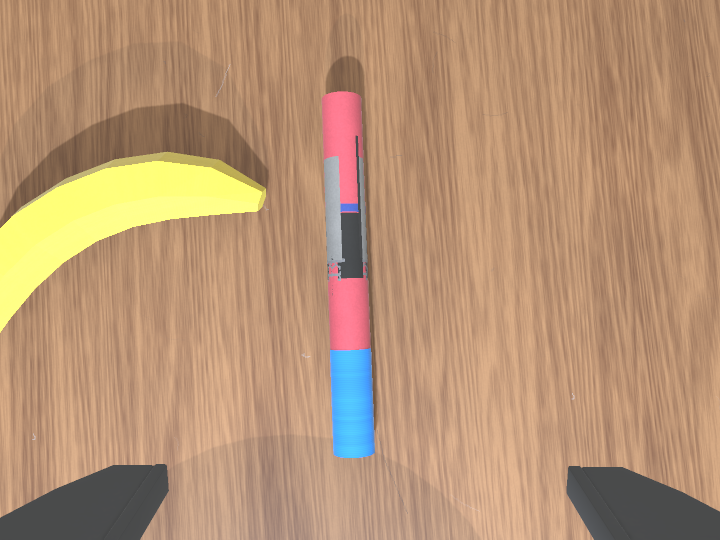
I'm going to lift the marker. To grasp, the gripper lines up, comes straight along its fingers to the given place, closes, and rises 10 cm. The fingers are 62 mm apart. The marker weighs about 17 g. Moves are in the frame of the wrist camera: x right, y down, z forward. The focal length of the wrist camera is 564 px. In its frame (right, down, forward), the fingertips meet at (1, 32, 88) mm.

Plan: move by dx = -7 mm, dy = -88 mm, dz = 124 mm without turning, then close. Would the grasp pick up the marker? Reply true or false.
false

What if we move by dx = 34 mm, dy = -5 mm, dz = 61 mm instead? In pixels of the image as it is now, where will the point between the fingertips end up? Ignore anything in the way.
(491, 374)
